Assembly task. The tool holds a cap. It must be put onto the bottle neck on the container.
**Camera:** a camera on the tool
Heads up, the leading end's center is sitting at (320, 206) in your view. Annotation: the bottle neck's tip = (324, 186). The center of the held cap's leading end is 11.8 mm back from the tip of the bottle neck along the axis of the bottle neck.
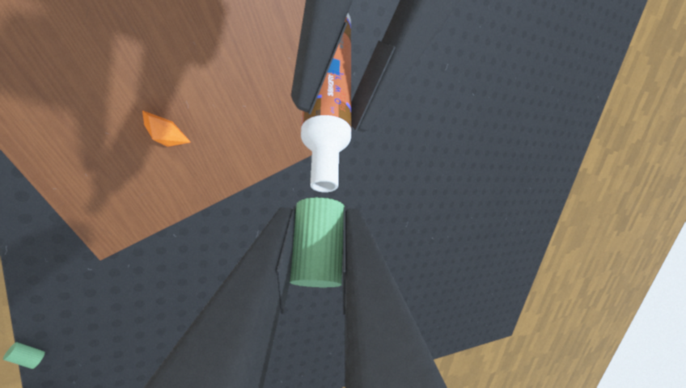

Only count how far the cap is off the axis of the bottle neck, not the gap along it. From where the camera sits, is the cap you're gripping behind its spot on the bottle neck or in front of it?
In front
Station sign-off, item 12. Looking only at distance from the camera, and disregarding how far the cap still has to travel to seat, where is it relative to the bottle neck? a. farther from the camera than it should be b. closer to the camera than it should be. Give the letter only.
b
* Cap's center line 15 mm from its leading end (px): (318, 247)
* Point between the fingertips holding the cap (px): (320, 224)
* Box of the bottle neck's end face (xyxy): [310, 180, 337, 192]
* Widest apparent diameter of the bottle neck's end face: 27 px
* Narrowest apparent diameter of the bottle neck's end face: 12 px
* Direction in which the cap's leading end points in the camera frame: [0.04, -0.93, 0.37]
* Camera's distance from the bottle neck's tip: 14.1 cm
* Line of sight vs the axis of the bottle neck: 64°
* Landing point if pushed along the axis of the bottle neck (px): (321, 177)
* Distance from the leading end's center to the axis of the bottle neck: 7.9 mm
